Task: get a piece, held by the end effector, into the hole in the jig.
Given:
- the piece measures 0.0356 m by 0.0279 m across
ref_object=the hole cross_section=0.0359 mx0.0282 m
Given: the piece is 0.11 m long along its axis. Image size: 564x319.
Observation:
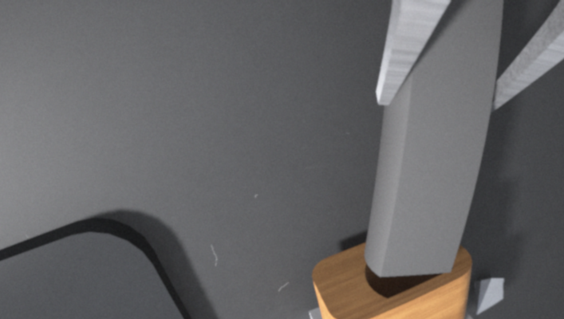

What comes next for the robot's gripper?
Tilt the piece's tail end 13° to the left and 8° toward the viewer, pivoting on its tip. Roll it 11° anticlockwise, as seen from its tail end. Then guide it straight in.
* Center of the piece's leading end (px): (408, 258)
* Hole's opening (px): (408, 267)
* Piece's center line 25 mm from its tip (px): (421, 202)
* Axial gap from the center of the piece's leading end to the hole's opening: 5.0 mm
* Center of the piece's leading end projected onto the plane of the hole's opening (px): (408, 268)
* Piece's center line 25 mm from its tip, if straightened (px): (405, 206)
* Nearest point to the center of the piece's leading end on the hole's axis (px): (408, 258)
